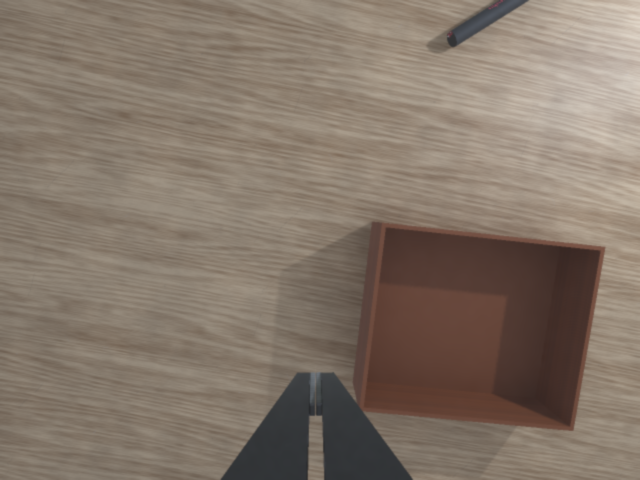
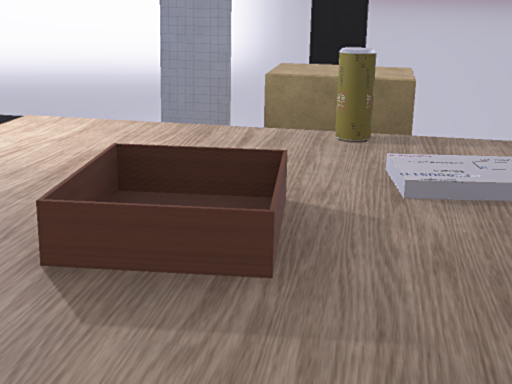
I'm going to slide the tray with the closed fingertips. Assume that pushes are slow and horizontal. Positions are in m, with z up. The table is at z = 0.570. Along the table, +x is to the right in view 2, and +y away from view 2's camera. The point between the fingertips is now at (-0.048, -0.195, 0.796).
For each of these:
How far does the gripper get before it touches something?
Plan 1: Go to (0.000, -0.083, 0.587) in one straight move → All the way
